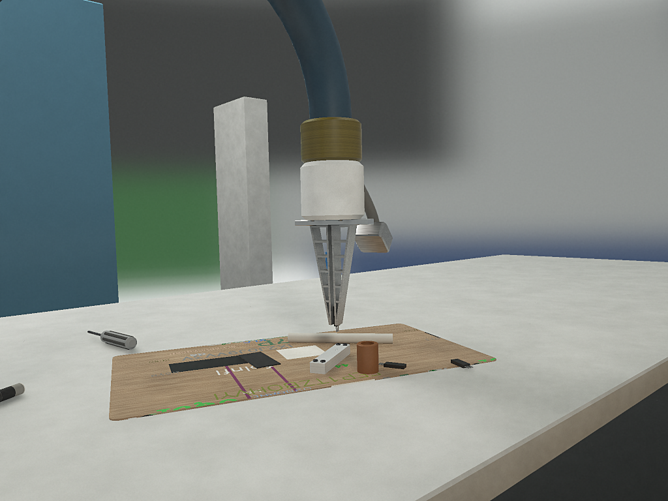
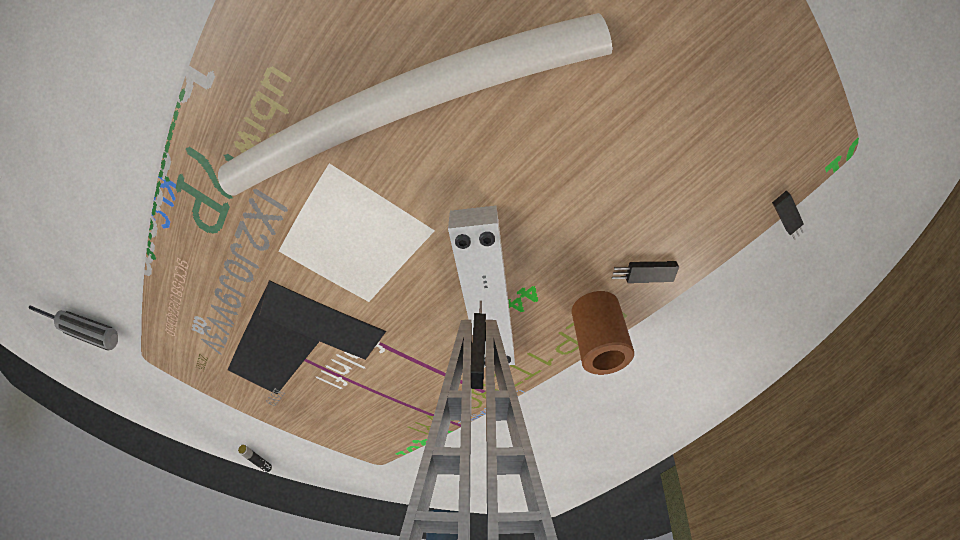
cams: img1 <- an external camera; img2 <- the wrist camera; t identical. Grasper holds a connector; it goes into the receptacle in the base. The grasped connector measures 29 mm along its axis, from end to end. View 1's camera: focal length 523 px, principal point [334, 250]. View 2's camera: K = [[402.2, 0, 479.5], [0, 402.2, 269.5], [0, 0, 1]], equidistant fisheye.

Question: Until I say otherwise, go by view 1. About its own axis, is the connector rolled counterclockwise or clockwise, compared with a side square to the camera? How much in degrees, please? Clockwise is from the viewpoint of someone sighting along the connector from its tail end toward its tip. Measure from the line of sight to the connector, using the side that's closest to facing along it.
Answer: Can't tell exactly from this view: somewhere between 87° clockwise and 1° counterclockwise. A closer look or another angle would help.
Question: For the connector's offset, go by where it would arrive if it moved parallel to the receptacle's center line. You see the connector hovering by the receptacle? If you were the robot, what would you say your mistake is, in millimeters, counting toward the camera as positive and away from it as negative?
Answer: -6.5 mm
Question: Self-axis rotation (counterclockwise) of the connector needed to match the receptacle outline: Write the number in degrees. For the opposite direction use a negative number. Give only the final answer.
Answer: +8
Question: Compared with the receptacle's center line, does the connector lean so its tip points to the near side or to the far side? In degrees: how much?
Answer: 2° to the near side
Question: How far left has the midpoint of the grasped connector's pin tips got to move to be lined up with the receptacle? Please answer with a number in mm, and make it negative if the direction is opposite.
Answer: +1.6
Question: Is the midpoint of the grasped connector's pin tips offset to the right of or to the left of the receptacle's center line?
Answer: right
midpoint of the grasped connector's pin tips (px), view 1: [337, 331]
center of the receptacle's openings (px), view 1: [336, 349]
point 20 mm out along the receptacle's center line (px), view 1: [336, 331]
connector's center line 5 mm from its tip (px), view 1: [337, 327]
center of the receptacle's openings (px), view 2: [485, 282]
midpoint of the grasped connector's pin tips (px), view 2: [480, 306]
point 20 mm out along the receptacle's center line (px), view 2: [485, 323]
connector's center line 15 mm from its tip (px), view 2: [479, 343]
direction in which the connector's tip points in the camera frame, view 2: [0.04, -0.65, 0.76]
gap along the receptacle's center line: 18.4 mm
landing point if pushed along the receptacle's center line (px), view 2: [480, 268]
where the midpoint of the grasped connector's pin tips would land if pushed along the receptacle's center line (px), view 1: [337, 348]
